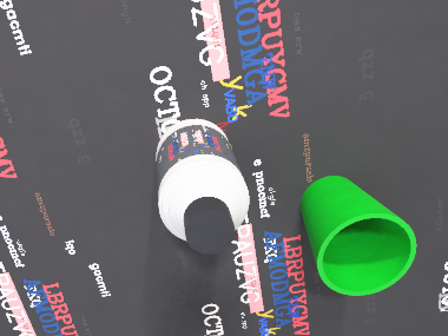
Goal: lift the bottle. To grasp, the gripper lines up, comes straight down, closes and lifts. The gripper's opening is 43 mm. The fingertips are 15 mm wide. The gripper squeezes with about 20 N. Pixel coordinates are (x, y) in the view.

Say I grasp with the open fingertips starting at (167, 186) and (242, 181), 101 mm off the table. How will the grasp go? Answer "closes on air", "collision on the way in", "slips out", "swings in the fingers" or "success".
slips out
